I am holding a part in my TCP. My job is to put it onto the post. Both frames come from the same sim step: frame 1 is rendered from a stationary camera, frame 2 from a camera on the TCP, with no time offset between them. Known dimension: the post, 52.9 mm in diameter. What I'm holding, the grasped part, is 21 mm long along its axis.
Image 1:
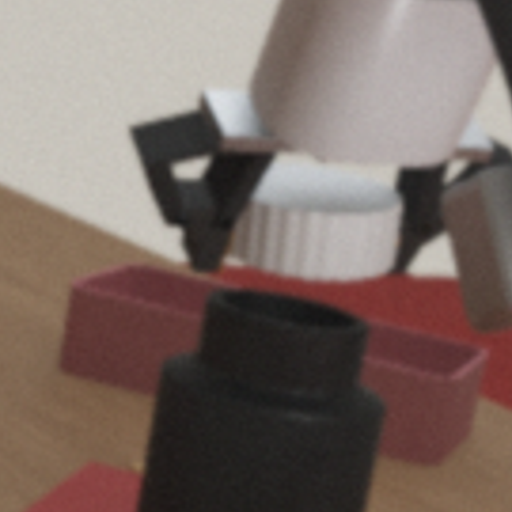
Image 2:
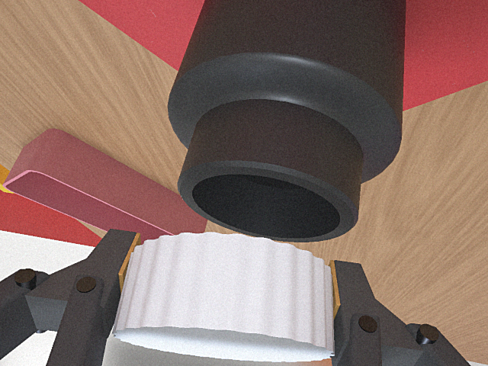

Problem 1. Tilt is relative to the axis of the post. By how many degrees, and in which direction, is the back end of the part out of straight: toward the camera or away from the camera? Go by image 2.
4°, toward the camera
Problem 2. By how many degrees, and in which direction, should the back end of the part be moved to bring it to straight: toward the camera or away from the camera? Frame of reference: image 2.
4°, away from the camera
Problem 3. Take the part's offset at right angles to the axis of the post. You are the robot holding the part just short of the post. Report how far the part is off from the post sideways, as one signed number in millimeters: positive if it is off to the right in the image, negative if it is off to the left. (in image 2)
-5.8 mm
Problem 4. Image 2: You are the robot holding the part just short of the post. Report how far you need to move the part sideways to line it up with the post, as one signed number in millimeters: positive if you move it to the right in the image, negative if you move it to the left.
+5.8 mm
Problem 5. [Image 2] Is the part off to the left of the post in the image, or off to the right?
It's off to the left.
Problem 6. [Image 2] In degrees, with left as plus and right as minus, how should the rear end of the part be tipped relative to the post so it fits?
+7°
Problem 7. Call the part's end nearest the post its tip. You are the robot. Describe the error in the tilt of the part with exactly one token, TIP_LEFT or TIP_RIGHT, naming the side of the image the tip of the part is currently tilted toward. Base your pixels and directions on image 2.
TIP_LEFT
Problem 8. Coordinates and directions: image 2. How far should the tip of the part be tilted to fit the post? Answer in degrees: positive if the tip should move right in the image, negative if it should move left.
+7°
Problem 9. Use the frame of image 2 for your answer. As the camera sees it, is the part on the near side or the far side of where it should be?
the far side
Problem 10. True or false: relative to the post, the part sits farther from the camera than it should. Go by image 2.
True
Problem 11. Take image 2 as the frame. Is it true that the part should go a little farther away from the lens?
No
